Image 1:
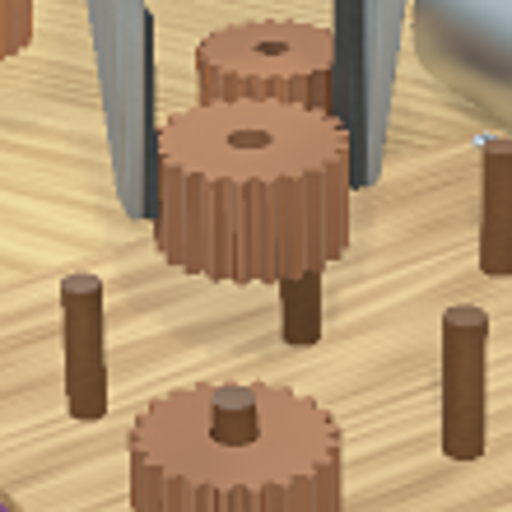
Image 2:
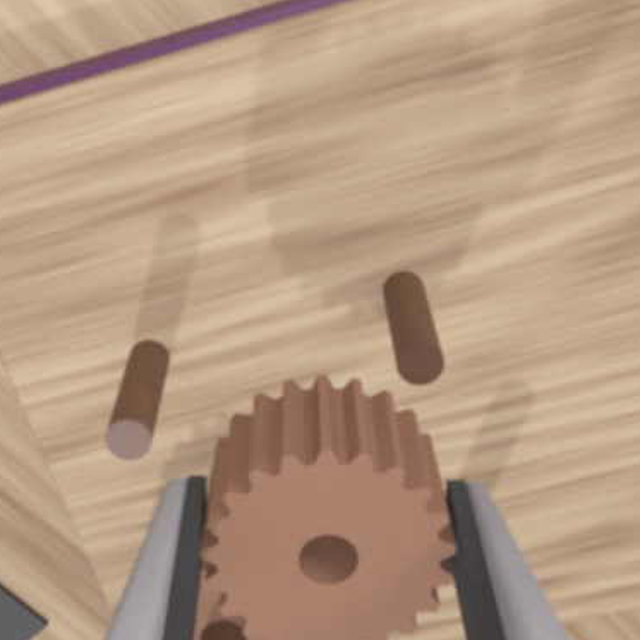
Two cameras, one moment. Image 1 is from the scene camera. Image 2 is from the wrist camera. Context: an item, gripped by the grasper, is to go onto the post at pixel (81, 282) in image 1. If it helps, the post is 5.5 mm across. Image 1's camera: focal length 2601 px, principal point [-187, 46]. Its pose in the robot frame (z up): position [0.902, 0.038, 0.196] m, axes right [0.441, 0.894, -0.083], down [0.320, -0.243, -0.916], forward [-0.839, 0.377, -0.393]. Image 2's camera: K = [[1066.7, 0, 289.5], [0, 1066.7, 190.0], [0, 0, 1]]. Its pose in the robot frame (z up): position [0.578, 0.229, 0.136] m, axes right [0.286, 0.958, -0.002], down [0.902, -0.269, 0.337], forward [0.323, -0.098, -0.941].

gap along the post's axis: 4 mm
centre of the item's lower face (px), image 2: [324, 474]
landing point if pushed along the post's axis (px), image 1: [251, 263]
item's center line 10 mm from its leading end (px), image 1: [249, 170]
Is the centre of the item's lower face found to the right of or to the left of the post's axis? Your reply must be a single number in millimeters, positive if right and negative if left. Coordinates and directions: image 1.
22
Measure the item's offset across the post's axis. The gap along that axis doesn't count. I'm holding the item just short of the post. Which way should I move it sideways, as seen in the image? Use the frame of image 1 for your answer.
Left.
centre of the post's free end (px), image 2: [128, 440]
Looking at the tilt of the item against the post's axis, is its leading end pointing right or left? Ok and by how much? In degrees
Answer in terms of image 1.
0.0 degrees
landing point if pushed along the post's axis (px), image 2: [323, 456]
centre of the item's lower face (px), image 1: [251, 238]
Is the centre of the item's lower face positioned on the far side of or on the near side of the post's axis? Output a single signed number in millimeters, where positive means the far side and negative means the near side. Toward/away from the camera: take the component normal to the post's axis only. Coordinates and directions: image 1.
4
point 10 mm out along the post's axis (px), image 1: [77, 215]
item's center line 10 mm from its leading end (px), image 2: [327, 530]
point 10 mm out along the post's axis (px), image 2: [114, 492]
